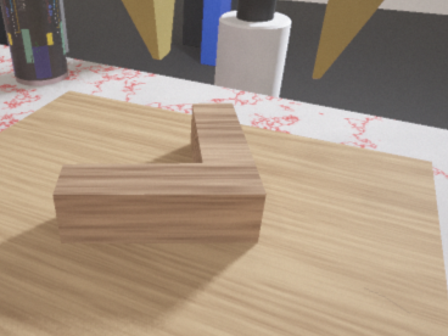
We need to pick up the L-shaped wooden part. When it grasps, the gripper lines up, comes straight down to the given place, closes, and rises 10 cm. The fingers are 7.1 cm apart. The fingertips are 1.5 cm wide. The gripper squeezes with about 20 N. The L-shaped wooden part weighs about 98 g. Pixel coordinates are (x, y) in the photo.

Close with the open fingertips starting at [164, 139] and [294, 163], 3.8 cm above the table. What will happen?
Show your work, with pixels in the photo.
Way in: clear.
Between the pads: nothing. They close 0.6 cm short of it.
Answer: The fingers miss it, and close on air.
